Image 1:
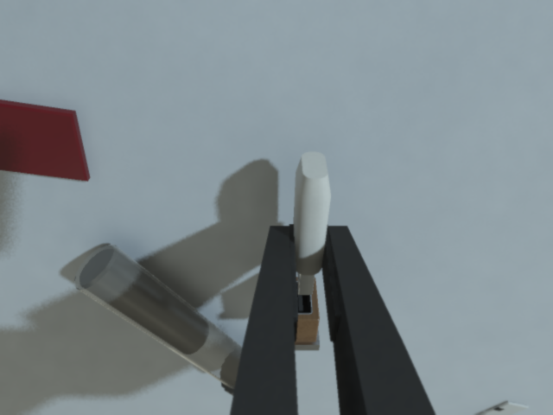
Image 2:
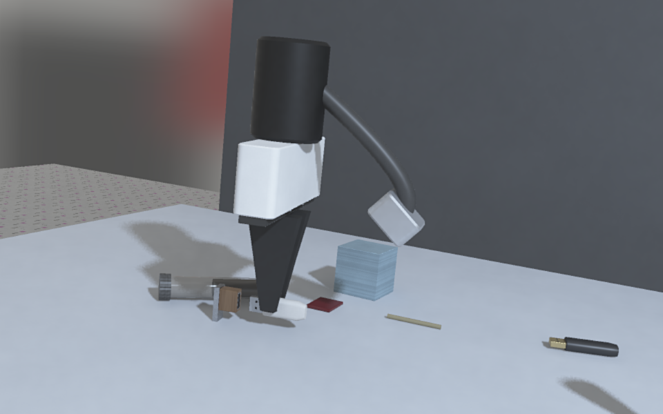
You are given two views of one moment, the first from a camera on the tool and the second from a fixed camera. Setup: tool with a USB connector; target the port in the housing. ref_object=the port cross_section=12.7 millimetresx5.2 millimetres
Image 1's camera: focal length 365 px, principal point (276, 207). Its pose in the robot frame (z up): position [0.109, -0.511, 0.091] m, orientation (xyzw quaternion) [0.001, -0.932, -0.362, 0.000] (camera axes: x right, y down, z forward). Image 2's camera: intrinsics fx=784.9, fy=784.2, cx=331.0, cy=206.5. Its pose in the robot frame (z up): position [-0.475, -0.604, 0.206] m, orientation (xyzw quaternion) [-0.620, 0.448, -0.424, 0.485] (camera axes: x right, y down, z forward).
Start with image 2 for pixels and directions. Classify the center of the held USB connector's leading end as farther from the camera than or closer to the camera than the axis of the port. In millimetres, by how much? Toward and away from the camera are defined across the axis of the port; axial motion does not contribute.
0.0 mm

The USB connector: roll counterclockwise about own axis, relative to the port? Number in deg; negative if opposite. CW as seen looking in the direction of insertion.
0
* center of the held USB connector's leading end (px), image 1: (304, 279)
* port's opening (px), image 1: (302, 296)
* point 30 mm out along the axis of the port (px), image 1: (308, 237)
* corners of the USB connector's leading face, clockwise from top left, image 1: (296, 265), (310, 265), (312, 295), (298, 295)
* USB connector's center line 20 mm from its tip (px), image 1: (308, 237)
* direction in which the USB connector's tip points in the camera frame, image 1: [0.00, 0.74, 0.67]
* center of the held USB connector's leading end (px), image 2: (250, 302)
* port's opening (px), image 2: (238, 300)
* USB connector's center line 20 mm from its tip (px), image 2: (274, 306)
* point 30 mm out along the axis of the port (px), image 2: (274, 306)
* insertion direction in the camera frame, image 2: [-0.97, -0.13, 0.22]
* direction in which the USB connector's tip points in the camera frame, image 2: [-0.97, -0.13, 0.22]
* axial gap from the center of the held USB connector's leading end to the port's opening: 9.8 mm
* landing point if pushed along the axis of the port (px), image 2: (238, 301)
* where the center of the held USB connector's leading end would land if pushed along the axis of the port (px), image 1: (302, 296)
